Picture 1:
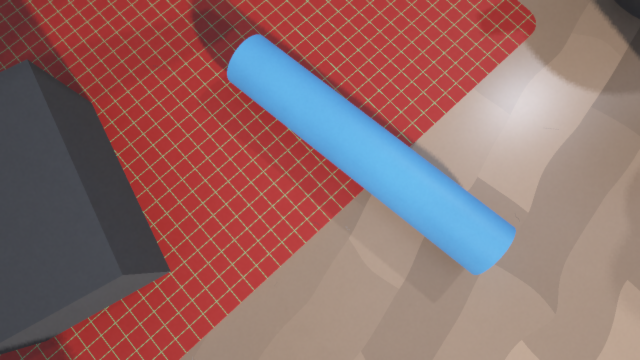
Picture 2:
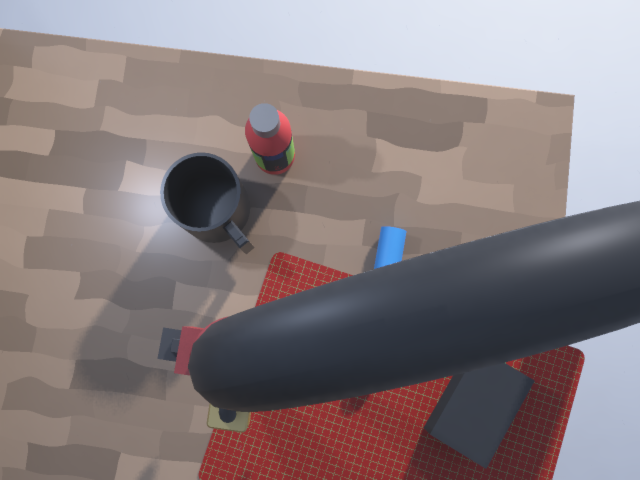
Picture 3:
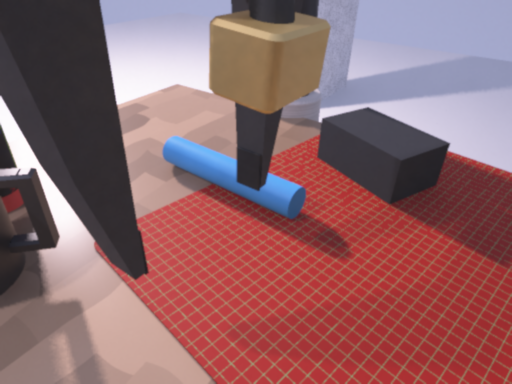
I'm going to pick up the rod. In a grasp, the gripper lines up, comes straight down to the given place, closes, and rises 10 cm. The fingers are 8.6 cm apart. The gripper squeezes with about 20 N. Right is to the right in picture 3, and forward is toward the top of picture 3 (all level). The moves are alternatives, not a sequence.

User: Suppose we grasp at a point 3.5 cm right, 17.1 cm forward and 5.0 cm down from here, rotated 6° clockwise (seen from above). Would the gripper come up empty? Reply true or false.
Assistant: true

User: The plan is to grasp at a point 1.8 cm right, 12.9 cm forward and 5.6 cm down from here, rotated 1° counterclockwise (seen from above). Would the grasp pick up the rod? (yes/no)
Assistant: yes

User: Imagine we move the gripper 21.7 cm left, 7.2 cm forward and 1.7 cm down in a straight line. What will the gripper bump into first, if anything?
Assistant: The mug

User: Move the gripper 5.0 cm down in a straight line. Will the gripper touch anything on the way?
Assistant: No

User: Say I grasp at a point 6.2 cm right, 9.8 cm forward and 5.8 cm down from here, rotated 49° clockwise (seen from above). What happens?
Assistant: It slips out as the fingers close.

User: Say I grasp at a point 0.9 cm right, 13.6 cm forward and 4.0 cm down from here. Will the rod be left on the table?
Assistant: Yes
